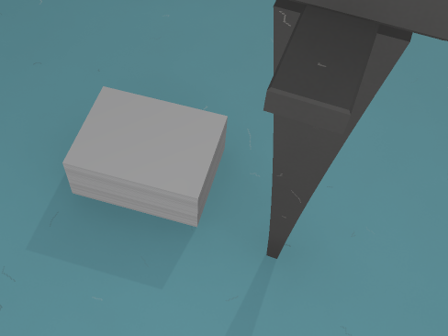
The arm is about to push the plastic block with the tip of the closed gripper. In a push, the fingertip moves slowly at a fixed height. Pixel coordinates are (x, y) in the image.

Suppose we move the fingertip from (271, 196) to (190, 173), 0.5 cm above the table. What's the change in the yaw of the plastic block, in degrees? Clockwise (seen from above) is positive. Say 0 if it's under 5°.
0
